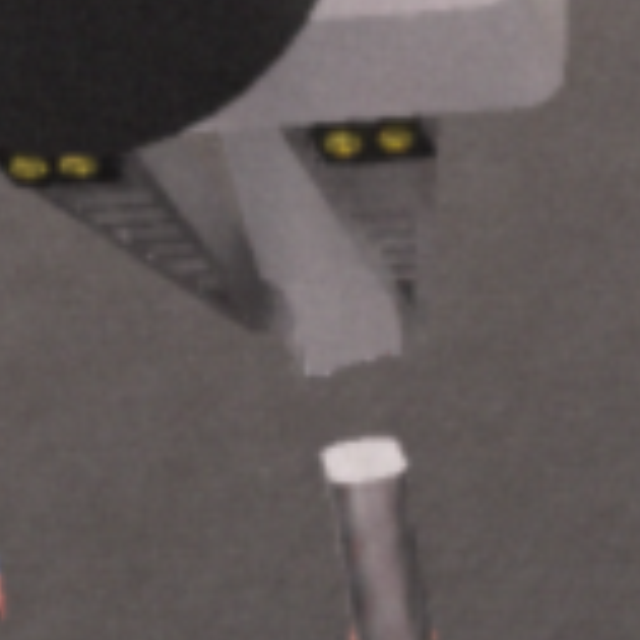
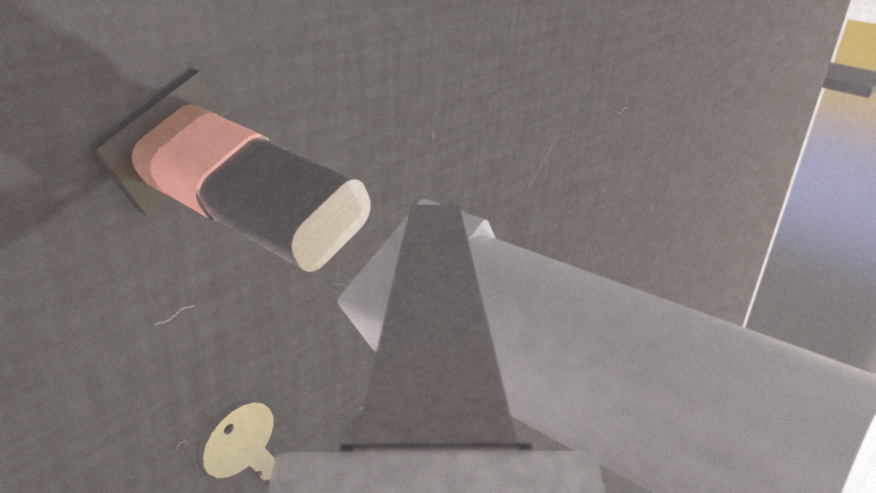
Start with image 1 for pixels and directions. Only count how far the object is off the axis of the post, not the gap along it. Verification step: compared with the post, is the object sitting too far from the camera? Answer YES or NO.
NO
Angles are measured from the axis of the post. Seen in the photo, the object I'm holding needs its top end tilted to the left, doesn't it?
No
